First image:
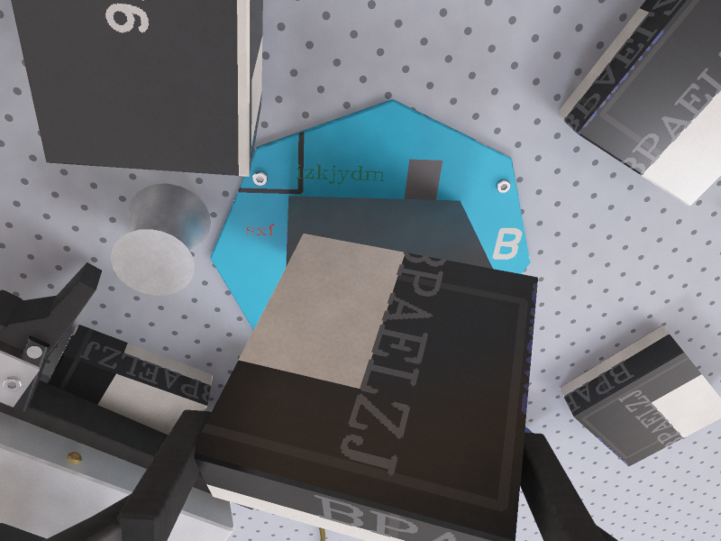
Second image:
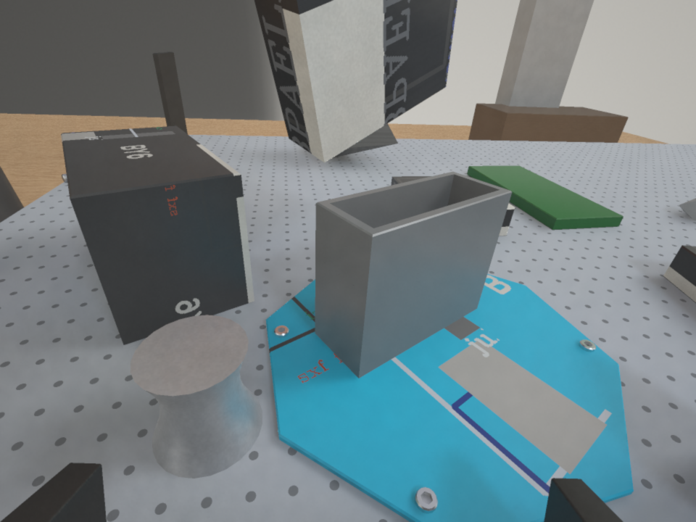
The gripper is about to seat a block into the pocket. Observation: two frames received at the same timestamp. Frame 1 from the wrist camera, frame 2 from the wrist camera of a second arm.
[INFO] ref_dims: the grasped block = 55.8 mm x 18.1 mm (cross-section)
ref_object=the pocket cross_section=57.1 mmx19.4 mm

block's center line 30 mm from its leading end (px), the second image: (367, 10)
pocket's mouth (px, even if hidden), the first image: (390, 313)
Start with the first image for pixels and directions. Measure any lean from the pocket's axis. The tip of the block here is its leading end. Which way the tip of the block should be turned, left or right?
It should be turned to the left.
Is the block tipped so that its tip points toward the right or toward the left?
Its tip points toward the right.
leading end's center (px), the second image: (370, 113)
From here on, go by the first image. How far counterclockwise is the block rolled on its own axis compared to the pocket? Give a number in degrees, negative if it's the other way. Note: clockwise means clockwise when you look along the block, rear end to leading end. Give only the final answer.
4
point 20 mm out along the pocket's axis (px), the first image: (399, 360)
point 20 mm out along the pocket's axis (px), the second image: (432, 129)
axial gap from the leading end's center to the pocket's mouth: 20 mm
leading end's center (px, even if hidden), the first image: (414, 278)
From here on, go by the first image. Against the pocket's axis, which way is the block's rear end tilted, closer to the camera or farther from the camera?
farther
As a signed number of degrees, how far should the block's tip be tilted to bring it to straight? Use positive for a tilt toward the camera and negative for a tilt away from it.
-7°
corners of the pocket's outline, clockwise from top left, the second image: (329, 203), (454, 174), (500, 189), (373, 228)
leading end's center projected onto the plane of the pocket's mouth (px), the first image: (402, 235)
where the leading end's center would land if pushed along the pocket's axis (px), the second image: (366, 172)
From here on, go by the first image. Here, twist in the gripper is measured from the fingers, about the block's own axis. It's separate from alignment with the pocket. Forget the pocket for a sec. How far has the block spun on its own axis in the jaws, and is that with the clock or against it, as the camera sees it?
4 degrees against the clock
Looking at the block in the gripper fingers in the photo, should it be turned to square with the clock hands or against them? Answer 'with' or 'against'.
with
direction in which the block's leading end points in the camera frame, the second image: [0.09, 0.60, 0.80]
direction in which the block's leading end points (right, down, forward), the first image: [0.27, -0.70, 0.66]
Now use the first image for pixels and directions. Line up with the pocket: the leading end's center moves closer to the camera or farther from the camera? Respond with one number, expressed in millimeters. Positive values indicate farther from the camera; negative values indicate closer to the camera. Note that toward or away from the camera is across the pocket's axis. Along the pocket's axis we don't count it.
26
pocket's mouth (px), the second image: (421, 196)
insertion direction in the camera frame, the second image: [-0.05, 0.86, 0.51]
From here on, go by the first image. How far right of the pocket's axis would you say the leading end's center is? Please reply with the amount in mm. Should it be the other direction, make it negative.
9
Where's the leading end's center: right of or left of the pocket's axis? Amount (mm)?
right, 9 mm
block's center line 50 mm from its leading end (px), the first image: (359, 467)
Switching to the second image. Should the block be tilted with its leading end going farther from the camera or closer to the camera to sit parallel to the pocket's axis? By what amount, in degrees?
closer, 23°
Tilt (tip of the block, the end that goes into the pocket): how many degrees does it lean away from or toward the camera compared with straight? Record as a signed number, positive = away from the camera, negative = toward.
23°
